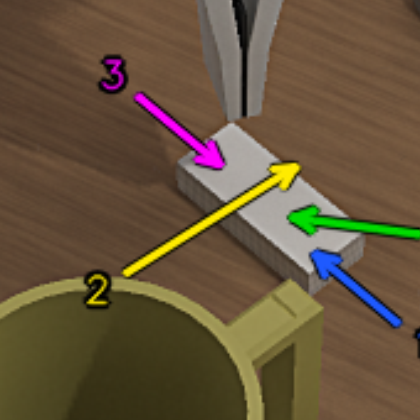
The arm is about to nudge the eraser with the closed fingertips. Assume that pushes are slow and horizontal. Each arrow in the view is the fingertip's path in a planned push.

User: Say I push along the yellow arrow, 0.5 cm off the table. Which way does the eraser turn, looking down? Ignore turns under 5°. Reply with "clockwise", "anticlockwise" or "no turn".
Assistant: clockwise
